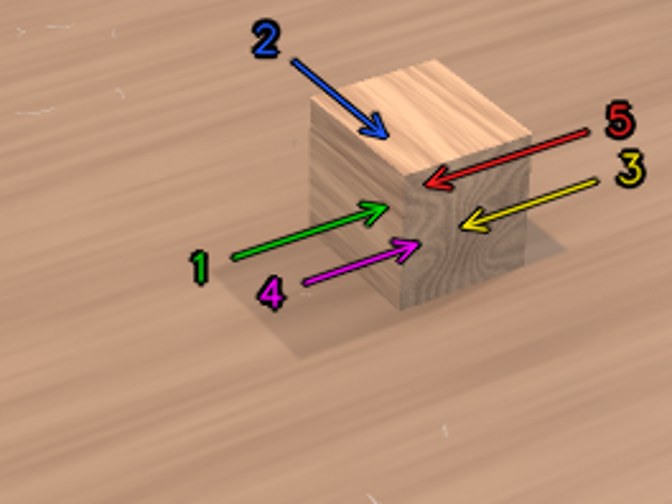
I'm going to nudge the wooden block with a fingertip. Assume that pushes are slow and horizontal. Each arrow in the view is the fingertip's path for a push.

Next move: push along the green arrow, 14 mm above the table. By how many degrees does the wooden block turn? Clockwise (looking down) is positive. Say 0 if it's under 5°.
0

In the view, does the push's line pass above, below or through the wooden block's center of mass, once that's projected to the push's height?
Through it
